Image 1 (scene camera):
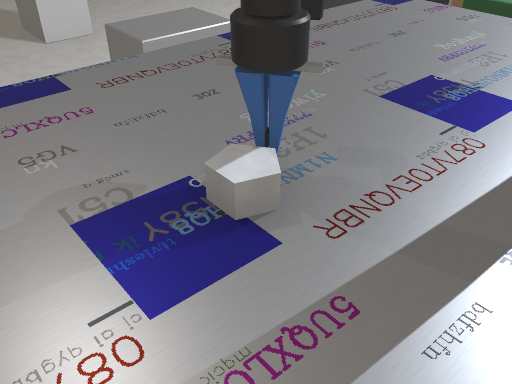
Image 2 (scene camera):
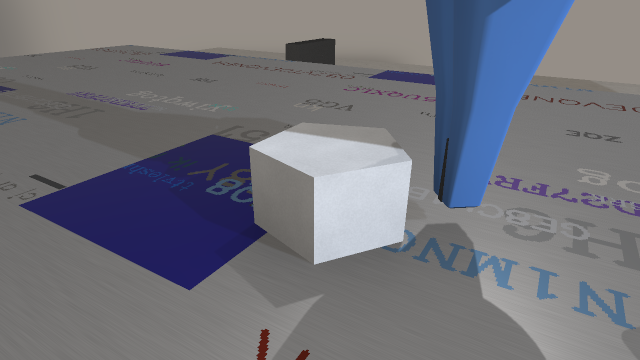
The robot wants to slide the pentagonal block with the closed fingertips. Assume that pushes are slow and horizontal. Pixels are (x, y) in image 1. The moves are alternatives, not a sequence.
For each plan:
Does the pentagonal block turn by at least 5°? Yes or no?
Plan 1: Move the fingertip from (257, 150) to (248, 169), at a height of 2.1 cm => No
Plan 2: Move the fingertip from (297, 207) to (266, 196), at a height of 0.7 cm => No
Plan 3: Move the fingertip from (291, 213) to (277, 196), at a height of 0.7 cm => Yes
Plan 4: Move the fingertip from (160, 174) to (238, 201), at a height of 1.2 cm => Yes
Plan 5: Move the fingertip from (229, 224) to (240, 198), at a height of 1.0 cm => No
